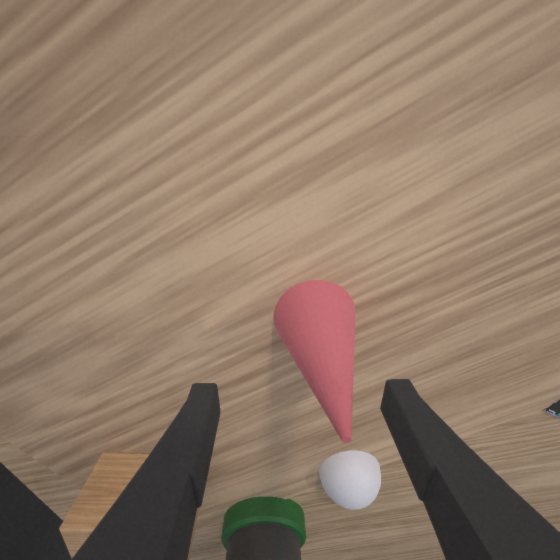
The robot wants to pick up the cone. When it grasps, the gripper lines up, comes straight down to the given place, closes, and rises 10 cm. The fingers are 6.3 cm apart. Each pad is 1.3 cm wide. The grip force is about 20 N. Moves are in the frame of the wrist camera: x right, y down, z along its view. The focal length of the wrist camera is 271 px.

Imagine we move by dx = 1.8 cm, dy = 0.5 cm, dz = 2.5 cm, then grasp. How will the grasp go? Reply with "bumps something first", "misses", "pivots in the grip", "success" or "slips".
success

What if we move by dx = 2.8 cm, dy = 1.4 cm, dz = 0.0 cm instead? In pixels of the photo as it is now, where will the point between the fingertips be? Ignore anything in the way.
[373, 431]

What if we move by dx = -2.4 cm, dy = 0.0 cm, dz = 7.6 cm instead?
[255, 347]

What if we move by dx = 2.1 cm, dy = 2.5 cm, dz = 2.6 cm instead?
[340, 424]

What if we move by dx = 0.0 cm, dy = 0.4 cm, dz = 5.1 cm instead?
[294, 366]
